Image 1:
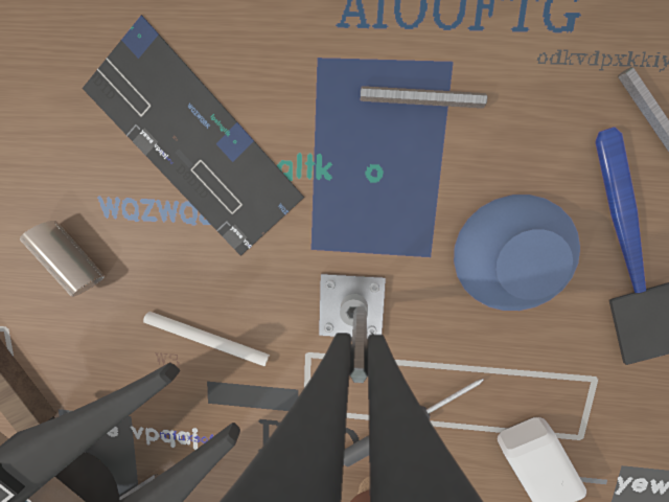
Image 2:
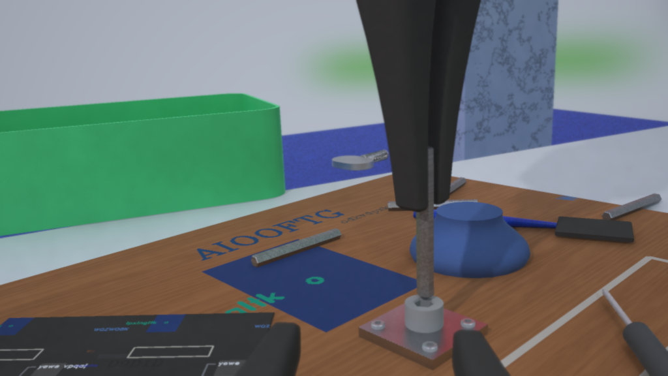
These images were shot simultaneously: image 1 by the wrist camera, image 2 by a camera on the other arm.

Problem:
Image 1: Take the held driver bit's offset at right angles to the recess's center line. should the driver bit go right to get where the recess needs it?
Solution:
no

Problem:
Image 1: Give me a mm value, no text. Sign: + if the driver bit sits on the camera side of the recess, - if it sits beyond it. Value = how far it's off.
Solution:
1.9
